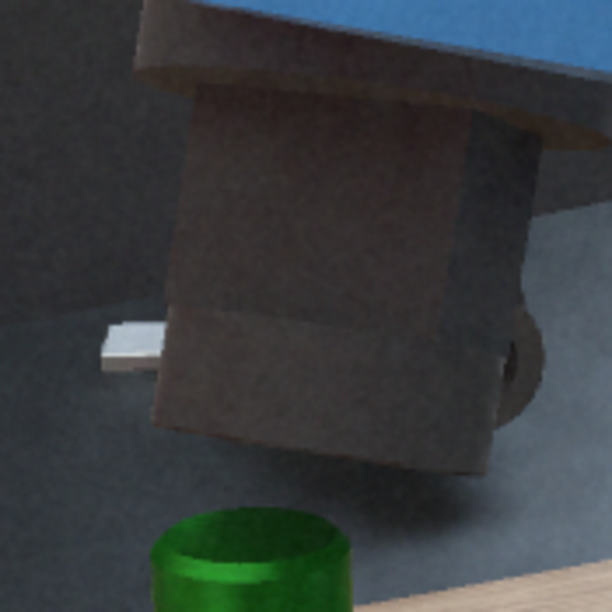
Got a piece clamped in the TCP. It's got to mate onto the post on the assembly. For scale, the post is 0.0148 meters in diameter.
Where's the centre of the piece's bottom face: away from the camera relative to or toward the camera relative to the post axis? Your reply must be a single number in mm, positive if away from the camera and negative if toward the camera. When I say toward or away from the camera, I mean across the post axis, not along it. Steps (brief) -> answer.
Bottom at [317, 451], post at [250, 534]
Gap along the axis ≈ 5.9 mm
Pushed straight on, it lands at [320, 528]
Its miss has a component of 3.6 px away from the camera
Scale that way ≈ 4.42 px/mm
Offset = 3.6 / 4.42 = 0.8 mm
So: 0.8

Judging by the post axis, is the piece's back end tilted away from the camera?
Yes

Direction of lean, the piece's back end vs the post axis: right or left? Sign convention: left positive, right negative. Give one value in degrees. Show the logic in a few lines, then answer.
Bottom at [317, 451]
30 mm back along its center line: [380, 46]
If it were straight, that would be at [301, 45]
The difference has a component of 81.8 px right
At about 14.01 px/mm, that's 81.8 / 14.01 = 5.8 mm
Its back end leans asin(5.8 / 30) = 11° that way, so its bottom points left
So: -11

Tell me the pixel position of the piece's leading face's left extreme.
[150, 425]

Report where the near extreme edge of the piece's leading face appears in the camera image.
[329, 456]

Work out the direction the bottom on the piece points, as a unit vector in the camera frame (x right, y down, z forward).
[-0.15, 0.99, 0.01]

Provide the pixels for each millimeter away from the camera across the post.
4.4
